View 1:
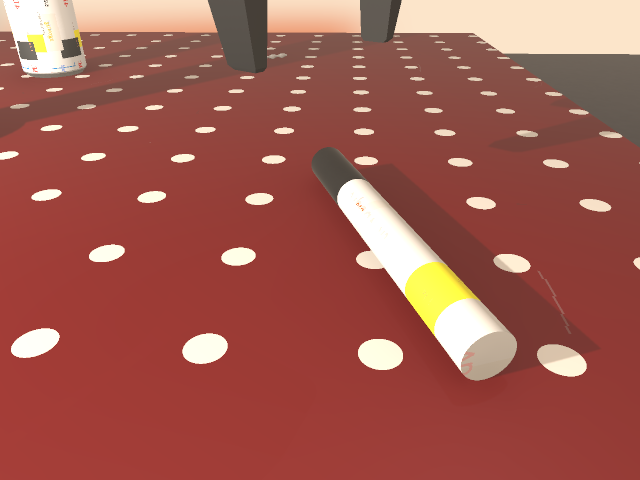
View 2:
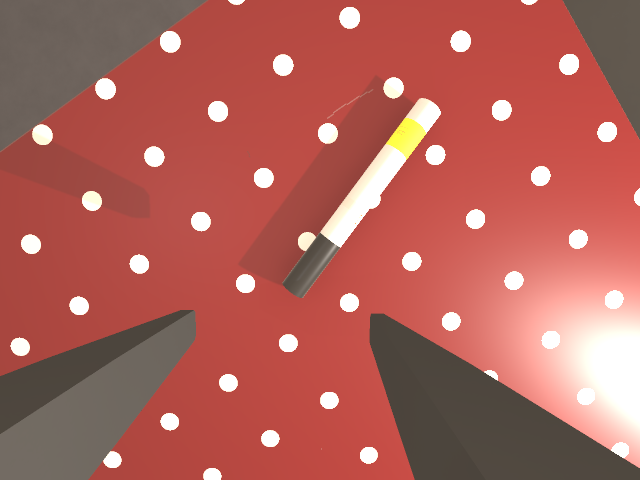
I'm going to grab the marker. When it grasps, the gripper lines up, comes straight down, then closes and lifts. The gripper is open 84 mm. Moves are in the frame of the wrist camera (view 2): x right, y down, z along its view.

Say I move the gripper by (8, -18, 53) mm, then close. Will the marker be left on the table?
No.

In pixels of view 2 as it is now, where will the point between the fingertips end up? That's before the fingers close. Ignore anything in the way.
(304, 276)

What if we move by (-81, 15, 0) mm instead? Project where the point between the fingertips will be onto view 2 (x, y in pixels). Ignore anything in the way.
(116, 356)

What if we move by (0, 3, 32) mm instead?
(289, 316)

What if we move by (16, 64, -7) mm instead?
(315, 468)

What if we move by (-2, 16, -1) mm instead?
(279, 359)

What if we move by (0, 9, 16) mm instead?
(286, 335)

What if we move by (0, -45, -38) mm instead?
(271, 230)
